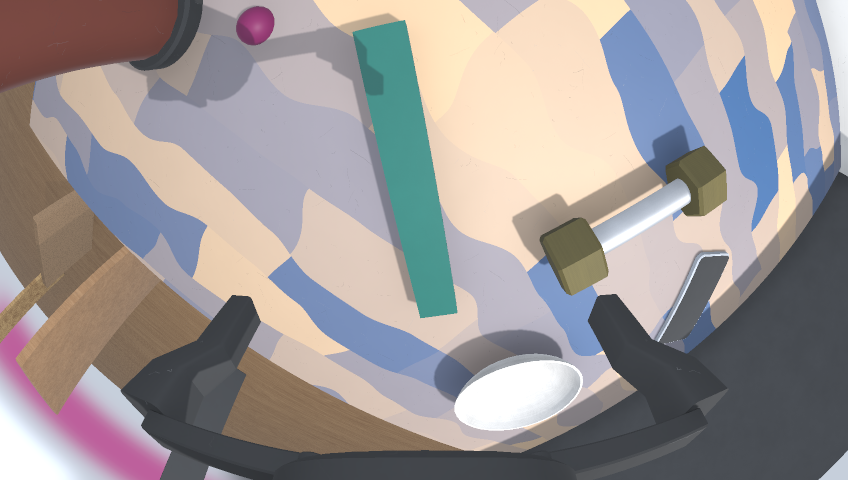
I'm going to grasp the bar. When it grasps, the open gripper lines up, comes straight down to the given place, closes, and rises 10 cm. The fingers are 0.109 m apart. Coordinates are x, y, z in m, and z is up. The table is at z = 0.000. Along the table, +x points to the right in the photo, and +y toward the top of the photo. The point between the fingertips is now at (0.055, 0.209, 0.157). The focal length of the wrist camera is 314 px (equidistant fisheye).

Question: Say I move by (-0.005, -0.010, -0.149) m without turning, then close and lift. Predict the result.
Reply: It's held firmly, and lifts cleanly.

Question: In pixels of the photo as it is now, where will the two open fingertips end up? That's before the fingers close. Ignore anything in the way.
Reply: (343, 184) and (490, 183)

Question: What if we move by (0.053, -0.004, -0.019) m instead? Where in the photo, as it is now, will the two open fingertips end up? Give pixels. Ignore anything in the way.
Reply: (421, 287) and (668, 277)

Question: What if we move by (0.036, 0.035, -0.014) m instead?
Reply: (356, 188) and (677, 198)

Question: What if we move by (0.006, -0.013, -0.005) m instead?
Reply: (287, 329) and (590, 325)

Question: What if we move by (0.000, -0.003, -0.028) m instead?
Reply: (287, 269) and (561, 268)

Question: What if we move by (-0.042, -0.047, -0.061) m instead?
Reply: (260, 297) and (446, 302)

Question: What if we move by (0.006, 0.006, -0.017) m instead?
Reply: (284, 265) and (590, 263)

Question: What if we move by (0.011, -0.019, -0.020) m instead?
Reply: (314, 314) and (580, 310)

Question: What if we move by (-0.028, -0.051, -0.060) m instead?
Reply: (282, 305) and (473, 308)
